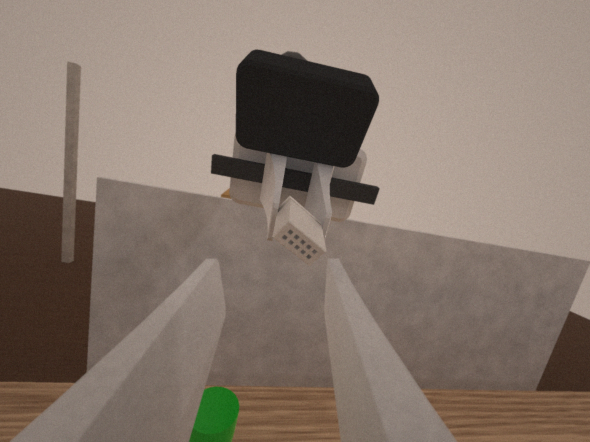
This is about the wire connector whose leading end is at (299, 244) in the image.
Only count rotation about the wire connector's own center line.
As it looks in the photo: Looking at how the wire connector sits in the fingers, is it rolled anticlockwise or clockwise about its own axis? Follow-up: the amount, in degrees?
Clockwise, 31 degrees
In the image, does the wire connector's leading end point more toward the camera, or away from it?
Toward
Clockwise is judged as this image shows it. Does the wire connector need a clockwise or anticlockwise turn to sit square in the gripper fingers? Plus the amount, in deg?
Anticlockwise, 31 degrees
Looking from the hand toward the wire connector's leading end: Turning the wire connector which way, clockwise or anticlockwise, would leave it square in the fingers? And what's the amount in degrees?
Clockwise, 31 degrees
